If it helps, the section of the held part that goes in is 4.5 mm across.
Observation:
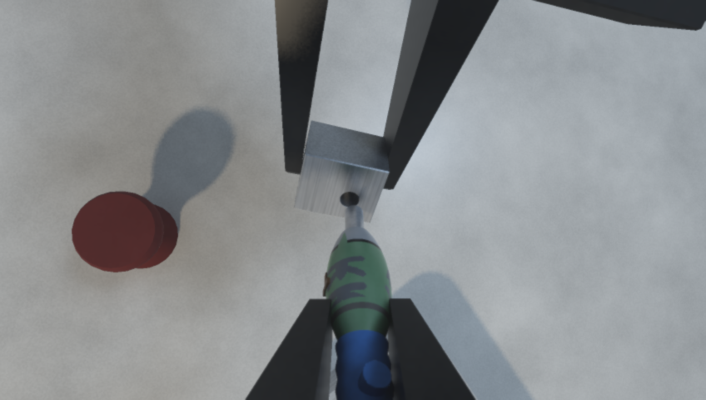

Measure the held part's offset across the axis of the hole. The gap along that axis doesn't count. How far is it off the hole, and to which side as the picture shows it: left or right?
1 mm to the right
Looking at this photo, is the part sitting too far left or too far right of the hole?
It's sitting too far right.
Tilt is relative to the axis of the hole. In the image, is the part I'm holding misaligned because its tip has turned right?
No
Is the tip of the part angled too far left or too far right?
Too far left
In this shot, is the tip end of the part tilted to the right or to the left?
It's tilted to the left.
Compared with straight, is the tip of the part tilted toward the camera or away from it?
The tip is tilted 2° away from the camera.
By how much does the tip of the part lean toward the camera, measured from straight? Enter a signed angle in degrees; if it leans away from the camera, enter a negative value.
-2°
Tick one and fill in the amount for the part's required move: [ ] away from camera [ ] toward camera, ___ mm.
Toward camera, 2 mm
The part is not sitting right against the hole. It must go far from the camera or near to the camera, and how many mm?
Near to the camera, by 2 mm.
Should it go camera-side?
Yes.
